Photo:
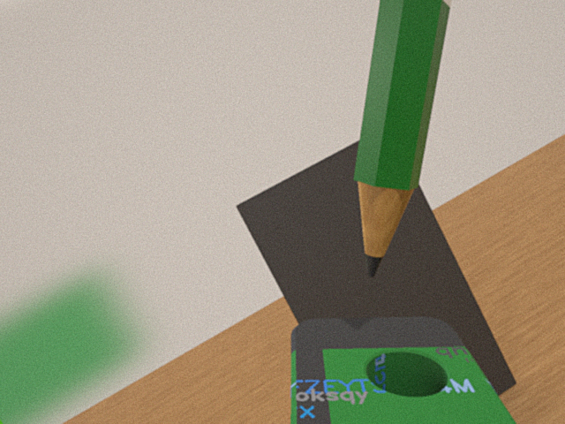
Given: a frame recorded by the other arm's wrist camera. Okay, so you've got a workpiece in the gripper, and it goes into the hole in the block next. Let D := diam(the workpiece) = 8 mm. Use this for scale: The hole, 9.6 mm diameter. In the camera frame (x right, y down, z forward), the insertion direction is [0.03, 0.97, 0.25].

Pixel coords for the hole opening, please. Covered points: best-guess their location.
(406, 370)
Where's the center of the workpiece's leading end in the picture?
(370, 276)
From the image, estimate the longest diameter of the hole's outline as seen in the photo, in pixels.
83 px
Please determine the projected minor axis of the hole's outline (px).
44 px
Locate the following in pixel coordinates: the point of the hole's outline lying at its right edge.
(448, 374)
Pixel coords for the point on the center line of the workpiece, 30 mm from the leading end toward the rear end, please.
(410, 29)
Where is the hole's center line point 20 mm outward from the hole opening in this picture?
(412, 211)
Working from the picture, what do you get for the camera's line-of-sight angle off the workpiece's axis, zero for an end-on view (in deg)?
70.8°
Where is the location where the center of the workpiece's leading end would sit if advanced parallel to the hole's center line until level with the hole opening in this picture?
(369, 345)
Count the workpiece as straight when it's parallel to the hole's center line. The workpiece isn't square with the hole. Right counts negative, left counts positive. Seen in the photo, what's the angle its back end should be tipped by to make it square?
7.6°
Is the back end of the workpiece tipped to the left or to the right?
right
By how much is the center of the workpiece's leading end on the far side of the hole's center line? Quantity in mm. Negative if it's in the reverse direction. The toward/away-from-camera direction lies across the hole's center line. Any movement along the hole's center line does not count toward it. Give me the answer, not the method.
5.2
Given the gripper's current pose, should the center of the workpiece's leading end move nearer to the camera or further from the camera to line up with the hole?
nearer
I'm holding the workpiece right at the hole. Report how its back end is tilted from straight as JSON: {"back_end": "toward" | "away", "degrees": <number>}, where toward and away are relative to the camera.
{"back_end": "away", "degrees": 3.2}
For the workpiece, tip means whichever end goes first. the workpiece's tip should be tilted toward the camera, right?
no
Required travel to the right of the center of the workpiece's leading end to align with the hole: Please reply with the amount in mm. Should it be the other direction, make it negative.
4.6
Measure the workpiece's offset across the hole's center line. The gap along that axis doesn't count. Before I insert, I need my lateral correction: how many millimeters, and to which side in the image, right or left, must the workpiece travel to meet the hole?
4.6 mm, right
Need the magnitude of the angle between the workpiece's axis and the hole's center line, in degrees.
8.2°
